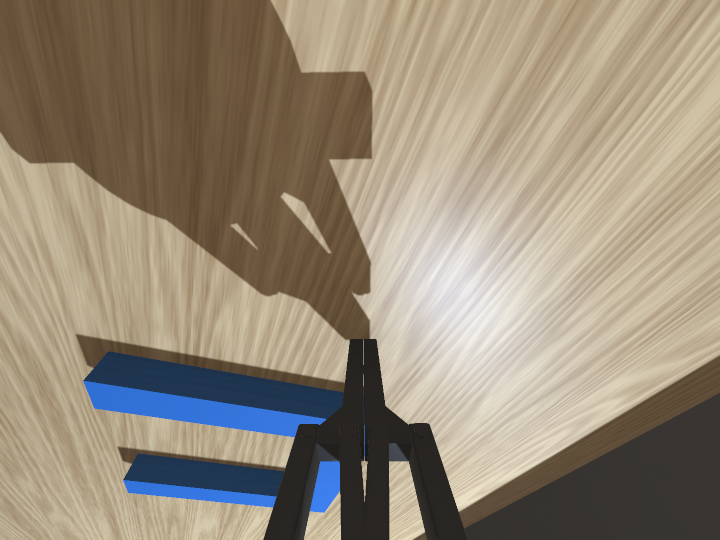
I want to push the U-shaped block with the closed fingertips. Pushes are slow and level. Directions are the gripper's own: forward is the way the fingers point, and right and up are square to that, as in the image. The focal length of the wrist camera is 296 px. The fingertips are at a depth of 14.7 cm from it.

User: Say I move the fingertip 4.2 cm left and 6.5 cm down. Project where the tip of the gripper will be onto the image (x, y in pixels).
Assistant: [296, 417]

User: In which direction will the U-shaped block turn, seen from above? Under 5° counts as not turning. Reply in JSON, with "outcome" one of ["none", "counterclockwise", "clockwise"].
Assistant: {"outcome": "none"}

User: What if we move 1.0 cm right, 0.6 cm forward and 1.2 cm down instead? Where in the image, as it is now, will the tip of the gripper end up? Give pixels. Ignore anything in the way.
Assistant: [382, 355]
